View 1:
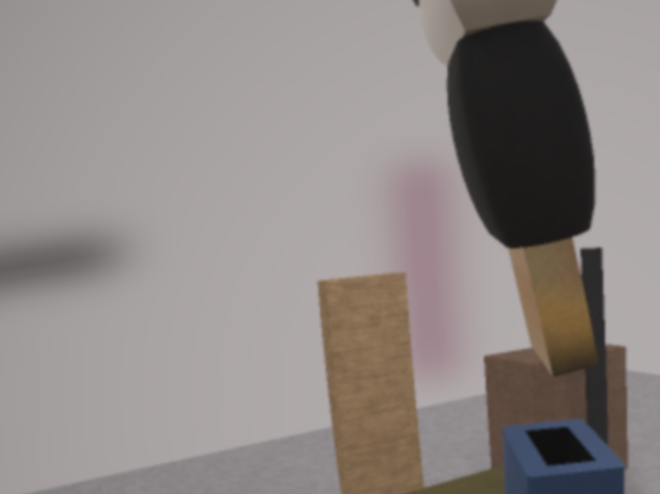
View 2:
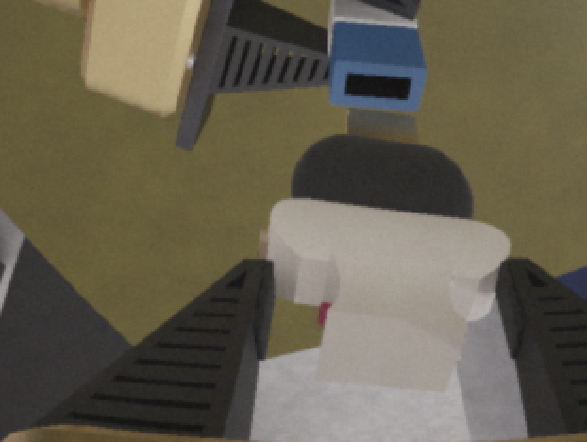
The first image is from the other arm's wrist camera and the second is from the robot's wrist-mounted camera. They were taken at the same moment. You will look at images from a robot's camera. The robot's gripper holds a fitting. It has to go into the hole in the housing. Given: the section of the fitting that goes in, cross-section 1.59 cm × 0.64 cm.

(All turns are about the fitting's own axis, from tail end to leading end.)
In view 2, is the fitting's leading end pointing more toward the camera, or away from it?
away
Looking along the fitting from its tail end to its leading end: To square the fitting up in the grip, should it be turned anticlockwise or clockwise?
anticlockwise
